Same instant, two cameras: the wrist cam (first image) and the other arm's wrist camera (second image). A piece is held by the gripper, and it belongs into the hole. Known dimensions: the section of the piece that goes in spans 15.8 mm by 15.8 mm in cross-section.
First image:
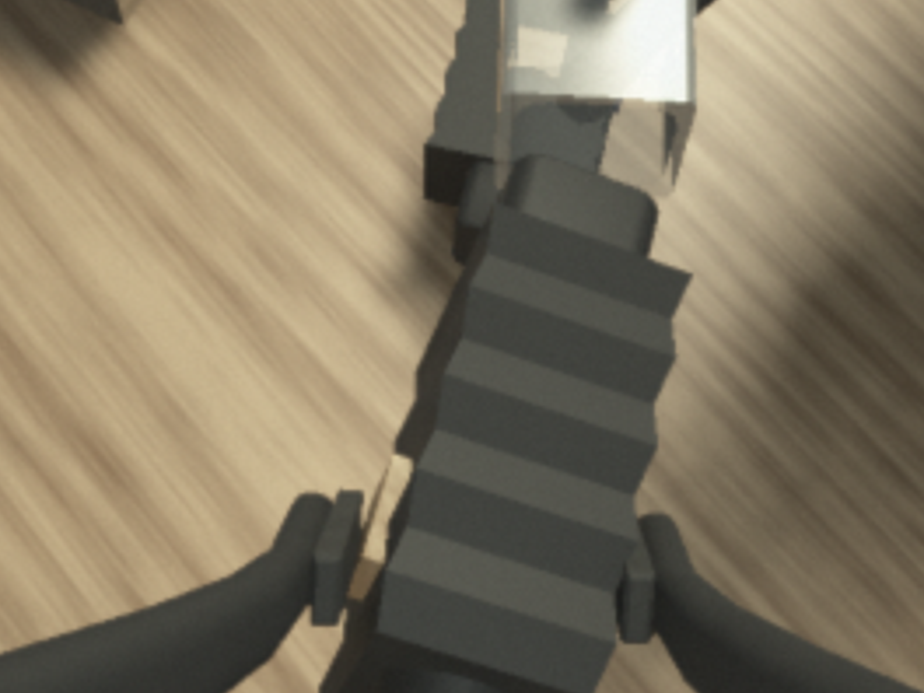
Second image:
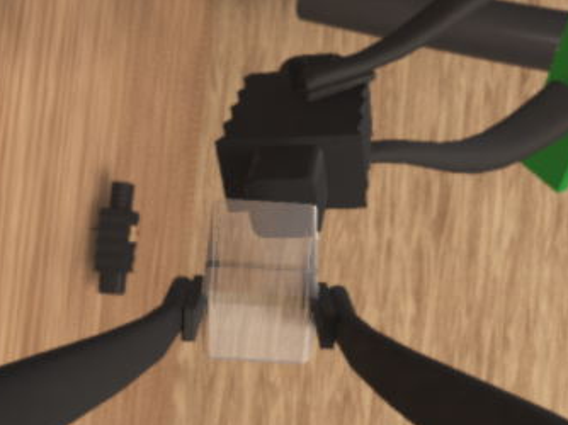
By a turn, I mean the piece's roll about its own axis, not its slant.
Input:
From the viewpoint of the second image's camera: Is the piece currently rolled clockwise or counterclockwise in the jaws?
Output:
Counterclockwise
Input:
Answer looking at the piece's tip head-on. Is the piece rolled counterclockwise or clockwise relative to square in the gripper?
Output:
Counterclockwise
